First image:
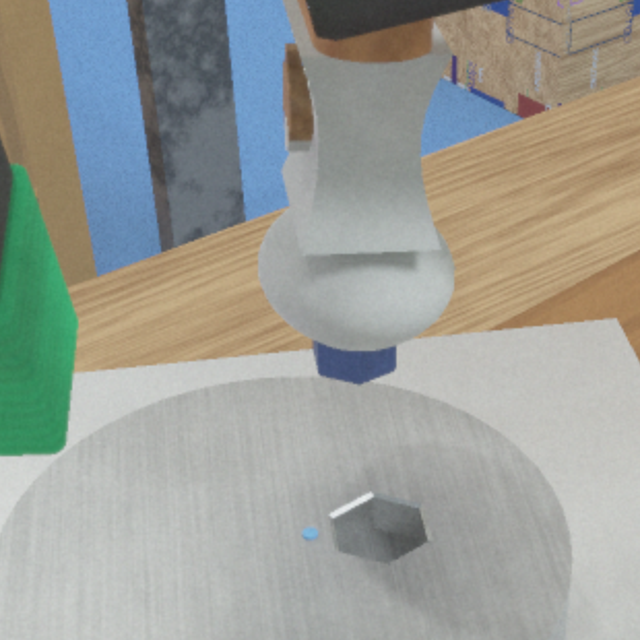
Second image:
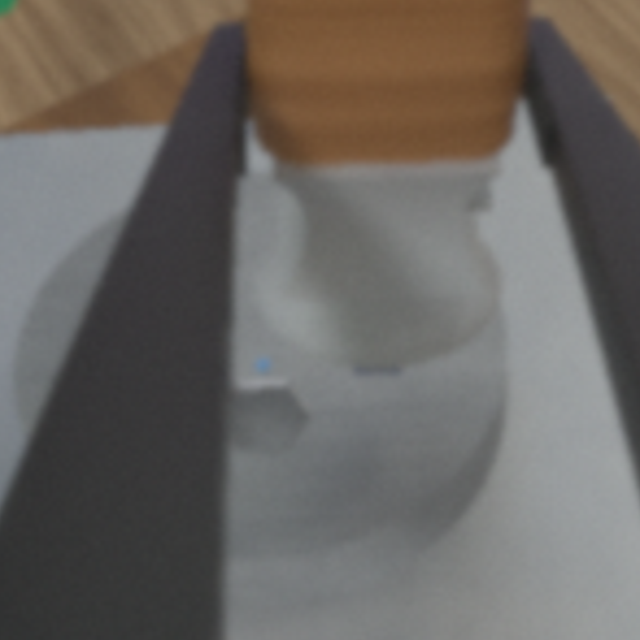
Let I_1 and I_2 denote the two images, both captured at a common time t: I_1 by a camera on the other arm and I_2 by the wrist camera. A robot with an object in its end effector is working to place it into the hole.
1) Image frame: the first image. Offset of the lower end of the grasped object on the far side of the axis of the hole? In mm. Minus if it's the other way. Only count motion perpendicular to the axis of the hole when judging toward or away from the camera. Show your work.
The first image: leading end at [353, 363], hole at [379, 526]
The second image: leading end at [375, 344], hole at [263, 415]
Let g be the gap along the axis, d the offset away from the first image's camera, and s the offset to the right in the first image
s ≈ -2.6 mm
In the first image it looks 21.4 mm out along the axis: 0.75 g + 0.66 d + 0.01 s = 21.4
In the second image it looks 16.5 mm across the axis (right is positive): 0.96 d - 0.26 s = 16.5
Solving: g = 14.1 mm, d = 16.5 mm
So: 16.5
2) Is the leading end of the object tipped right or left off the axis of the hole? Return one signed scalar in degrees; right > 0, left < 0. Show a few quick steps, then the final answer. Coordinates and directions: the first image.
Leading end at [353, 363]
30 mm back along its center line: [358, 141]
If it were straight, that would be at [345, 149]
The difference has a component of 13.3 px right
At about 8.56 px/mm, that's 13.3 / 8.56 = 1.6 mm
Its top leans asin(1.6 / 30) = 3° that way, so its leading end points left
So: -3
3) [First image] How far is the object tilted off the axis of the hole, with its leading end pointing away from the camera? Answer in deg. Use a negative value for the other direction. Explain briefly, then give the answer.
Leading end at [353, 363]
30 mm back along its center line: [358, 141]
If it were straight, that would be at [345, 149]
The difference has a component of 8.4 px away from the camera
At about 3.81 px/mm, that's 8.4 / 3.81 = 2.2 mm
Its top leans asin(2.2 / 30) = 4° that way, so its leading end points towards the camera
So: -4
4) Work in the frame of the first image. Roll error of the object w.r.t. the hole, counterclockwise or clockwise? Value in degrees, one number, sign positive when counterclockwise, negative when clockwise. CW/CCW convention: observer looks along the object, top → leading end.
0
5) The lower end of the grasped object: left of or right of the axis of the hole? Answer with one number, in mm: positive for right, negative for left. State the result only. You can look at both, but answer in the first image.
-2.6
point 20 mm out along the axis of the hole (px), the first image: [376, 399]
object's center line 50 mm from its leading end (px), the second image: [385, 84]
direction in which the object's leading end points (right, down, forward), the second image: [-0.03, 0.73, 0.68]
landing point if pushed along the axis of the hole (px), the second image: [380, 404]
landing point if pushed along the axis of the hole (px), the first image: [357, 448]
